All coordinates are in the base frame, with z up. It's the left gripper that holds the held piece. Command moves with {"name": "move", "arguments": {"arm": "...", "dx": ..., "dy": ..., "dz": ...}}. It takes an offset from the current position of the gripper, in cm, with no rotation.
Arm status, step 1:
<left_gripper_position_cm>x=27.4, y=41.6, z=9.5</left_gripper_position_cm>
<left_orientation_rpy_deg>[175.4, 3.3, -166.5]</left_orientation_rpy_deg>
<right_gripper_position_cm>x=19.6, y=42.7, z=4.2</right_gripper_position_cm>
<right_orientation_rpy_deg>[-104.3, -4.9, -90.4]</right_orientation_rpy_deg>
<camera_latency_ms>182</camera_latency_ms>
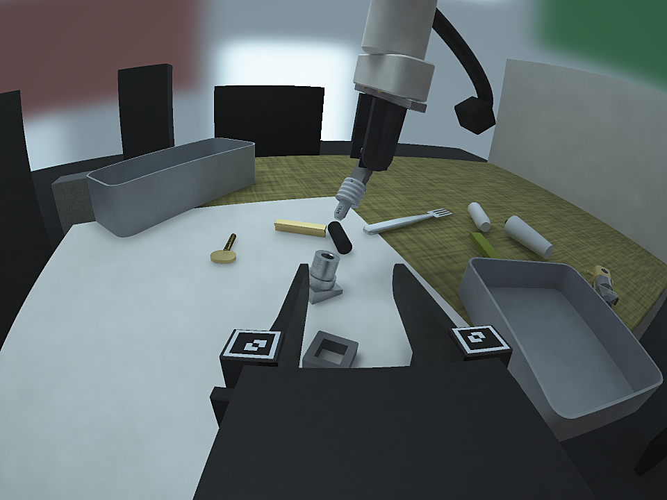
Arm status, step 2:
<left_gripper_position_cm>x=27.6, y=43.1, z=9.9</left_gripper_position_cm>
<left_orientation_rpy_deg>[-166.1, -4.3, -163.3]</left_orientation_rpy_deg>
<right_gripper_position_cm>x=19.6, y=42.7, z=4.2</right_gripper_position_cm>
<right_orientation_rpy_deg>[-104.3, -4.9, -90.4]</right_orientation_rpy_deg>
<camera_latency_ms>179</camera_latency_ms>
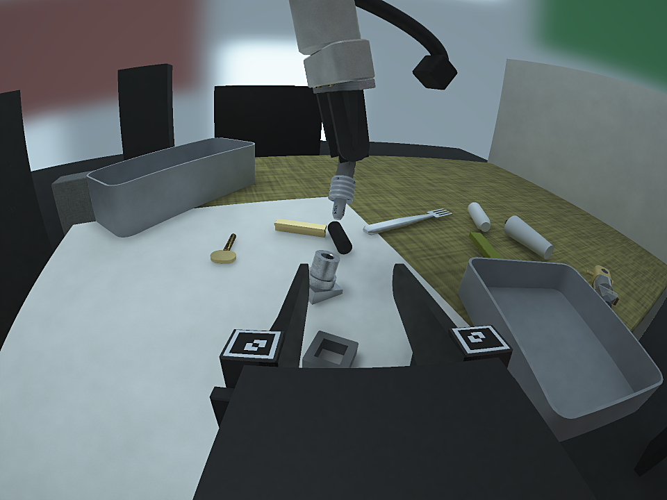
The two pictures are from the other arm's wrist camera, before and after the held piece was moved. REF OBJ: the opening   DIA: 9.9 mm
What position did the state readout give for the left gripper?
x=27.6, y=43.1, z=9.9
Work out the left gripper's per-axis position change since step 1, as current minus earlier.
x=0.2, y=1.5, z=0.4
